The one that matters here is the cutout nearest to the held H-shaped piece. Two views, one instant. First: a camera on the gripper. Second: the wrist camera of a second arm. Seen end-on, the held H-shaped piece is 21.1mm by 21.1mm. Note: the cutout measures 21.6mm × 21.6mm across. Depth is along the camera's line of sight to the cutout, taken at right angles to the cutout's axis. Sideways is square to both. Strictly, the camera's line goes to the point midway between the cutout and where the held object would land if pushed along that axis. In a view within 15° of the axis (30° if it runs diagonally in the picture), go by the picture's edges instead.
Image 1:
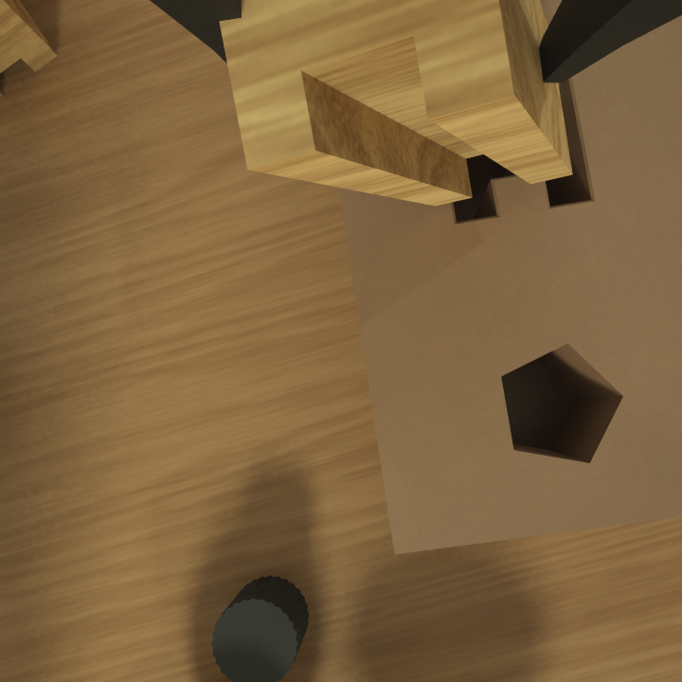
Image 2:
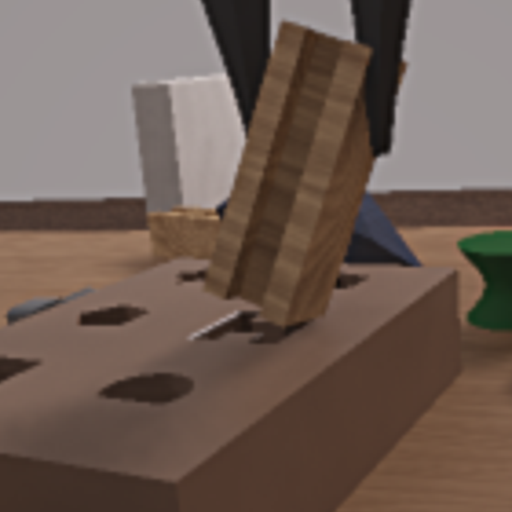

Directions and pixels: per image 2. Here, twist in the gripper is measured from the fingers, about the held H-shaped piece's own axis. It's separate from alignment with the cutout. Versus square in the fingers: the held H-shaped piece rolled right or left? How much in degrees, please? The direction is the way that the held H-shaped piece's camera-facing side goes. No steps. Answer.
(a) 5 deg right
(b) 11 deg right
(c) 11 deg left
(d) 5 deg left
b
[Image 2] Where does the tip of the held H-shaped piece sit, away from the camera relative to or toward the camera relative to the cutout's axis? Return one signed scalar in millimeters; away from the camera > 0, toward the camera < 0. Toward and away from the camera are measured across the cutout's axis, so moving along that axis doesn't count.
-4.0
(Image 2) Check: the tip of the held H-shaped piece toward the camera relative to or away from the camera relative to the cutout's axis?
Toward
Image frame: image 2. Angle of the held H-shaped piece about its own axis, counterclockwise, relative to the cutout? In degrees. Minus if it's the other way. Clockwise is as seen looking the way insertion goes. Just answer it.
0
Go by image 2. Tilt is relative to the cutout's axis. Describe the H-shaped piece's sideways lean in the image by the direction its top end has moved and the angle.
Right, 22°
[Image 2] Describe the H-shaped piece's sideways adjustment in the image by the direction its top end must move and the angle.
Left, 22°
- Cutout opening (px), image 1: (512, 145)
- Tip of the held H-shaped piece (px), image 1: (489, 122)
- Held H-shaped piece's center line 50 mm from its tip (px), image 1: (386, 28)
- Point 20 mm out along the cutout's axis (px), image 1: (538, 89)
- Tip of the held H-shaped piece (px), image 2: (265, 303)
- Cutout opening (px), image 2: (256, 326)
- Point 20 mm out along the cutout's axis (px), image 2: (248, 241)
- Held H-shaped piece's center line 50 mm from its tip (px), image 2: (332, 87)
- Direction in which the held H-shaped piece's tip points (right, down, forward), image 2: [-0.30, 0.92, 0.24]
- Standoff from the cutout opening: 6.4 mm
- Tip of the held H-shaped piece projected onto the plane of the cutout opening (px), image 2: (267, 330)
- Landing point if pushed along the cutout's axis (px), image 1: (484, 138)
